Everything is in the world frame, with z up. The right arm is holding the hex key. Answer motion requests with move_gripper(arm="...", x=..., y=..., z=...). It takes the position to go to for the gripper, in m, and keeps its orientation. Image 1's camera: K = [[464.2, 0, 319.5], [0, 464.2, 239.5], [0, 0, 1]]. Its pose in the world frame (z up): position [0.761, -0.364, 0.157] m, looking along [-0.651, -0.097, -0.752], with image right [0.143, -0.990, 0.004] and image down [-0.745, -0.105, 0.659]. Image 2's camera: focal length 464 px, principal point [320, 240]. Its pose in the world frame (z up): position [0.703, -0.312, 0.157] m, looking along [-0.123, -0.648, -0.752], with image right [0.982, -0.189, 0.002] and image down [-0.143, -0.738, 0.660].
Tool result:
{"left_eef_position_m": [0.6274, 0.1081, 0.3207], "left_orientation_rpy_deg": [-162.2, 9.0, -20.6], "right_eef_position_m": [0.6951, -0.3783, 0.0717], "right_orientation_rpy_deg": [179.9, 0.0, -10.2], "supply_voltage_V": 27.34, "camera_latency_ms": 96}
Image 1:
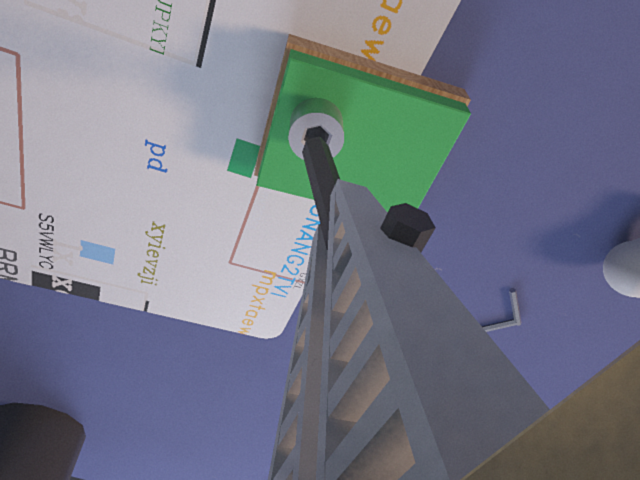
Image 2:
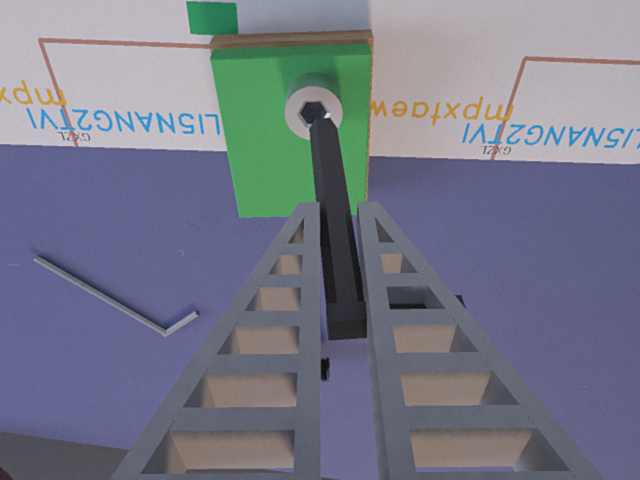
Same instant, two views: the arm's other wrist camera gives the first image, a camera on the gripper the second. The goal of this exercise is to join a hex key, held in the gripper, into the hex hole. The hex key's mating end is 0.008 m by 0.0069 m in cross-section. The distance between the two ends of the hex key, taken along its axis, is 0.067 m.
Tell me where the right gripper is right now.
[0.6951, -0.3783, 0.0717]
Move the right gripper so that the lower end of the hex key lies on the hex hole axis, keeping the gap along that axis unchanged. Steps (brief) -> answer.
Now at [0.6951, -0.3783, 0.0717]
Move by [-0.0029, -0.0008, 0.0000]
x: 0.6951 - 0.0029 = 0.6922
y: -0.3783 - 0.0008 = -0.3791
z: 0.0717 + 0.0000 = 0.0717
=> move_gripper(arm="right", x=0.6922, y=-0.3791, z=0.0717)
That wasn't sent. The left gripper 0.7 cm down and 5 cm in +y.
move_gripper(arm="left", x=0.6274, y=0.1581, z=0.3137)
